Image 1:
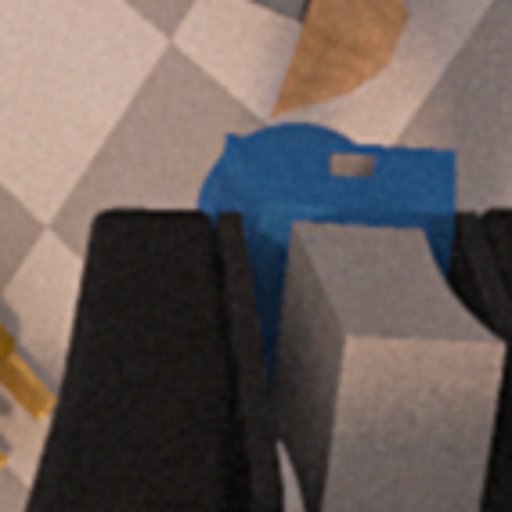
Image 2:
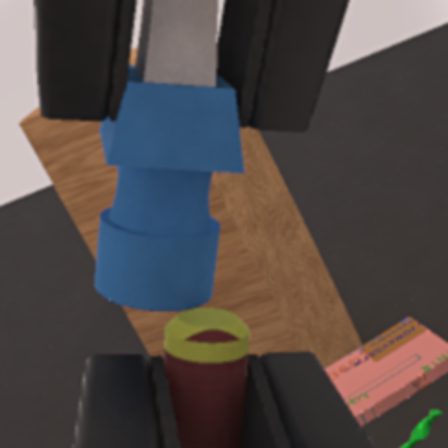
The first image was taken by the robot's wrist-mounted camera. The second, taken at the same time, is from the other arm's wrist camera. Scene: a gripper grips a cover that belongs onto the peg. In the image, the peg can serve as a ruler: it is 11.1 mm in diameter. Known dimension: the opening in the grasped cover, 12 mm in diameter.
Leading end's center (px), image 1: [292, 216]
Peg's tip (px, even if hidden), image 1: [351, 329]
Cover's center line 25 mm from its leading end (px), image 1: [334, 306]
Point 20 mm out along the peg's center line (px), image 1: [380, 393]
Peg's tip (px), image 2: [208, 317]
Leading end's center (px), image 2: [153, 290]
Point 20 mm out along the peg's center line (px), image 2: [214, 165]
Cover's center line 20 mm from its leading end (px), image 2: [166, 149]
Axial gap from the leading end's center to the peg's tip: 0.8 mm
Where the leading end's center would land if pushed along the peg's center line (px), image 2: [153, 295]
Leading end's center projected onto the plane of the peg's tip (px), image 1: [291, 215]

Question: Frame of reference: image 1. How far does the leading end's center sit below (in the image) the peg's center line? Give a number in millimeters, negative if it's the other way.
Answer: -10.1

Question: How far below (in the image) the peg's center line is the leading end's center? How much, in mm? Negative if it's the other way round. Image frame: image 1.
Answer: -10.1

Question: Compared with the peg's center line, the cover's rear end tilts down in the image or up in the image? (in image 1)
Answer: Down

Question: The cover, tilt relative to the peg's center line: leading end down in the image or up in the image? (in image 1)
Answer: Up

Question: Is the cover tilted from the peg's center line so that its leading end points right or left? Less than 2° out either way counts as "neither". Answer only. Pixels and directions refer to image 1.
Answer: Left

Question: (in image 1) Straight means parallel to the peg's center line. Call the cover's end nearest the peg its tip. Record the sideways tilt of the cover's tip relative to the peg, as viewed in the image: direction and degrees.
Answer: Left, 3°
